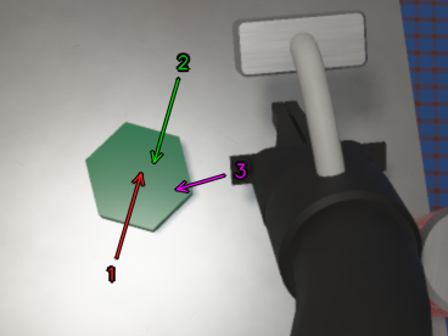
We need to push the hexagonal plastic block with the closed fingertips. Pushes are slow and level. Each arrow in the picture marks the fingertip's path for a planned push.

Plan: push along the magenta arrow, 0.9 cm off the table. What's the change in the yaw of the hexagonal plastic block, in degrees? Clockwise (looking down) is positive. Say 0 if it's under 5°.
14
